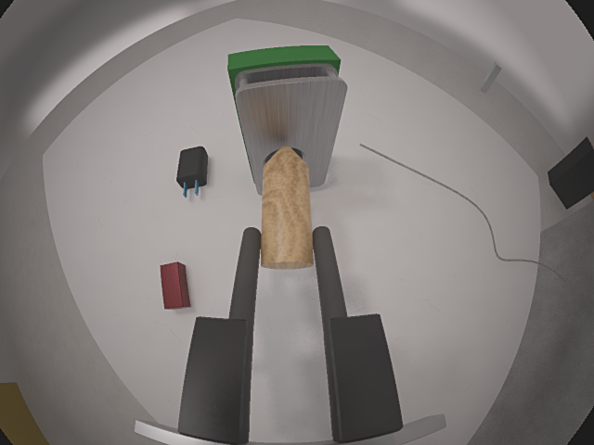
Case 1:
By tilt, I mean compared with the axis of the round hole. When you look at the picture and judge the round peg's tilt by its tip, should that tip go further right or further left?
The tip should go further left.

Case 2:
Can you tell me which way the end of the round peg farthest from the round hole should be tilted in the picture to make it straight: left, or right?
Right

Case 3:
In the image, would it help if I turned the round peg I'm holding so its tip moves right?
No

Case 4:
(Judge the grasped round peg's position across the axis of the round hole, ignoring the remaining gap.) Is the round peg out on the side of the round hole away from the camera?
No

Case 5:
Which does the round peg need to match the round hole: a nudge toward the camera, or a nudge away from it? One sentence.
It needs a nudge away from the camera.

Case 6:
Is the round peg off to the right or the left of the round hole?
It's off to the right.
